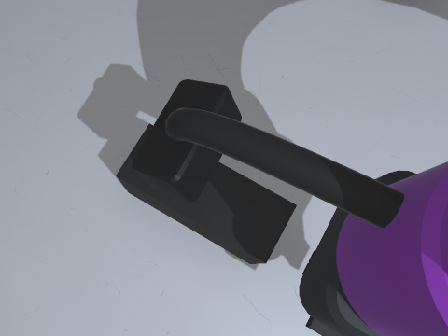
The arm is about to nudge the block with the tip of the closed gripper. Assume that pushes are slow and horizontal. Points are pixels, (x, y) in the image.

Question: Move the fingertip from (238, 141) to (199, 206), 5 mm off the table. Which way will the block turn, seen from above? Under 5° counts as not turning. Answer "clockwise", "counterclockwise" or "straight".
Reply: straight
